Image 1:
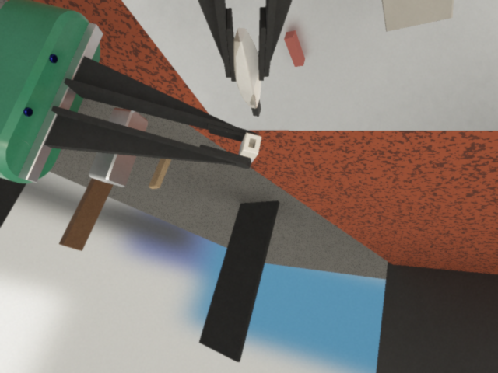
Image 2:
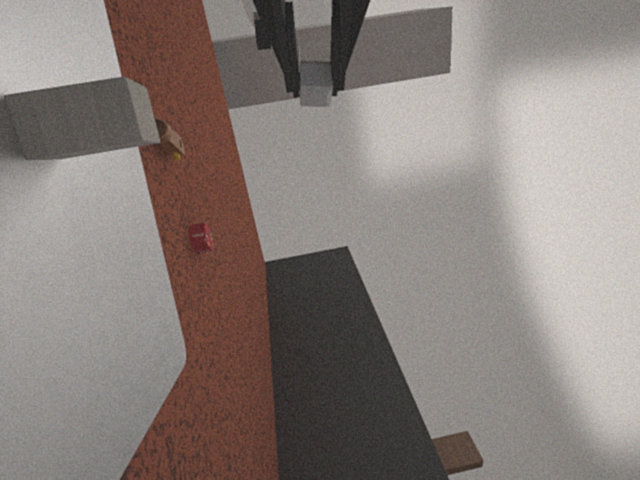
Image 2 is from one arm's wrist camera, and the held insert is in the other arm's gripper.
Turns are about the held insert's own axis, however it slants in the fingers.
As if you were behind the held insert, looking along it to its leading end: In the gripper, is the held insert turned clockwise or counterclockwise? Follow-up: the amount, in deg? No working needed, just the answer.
Clockwise, 17°

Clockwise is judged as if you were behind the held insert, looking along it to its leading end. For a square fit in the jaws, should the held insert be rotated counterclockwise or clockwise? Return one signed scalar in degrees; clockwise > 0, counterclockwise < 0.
-17

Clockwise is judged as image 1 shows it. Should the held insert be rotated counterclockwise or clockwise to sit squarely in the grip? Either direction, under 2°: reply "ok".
Counterclockwise
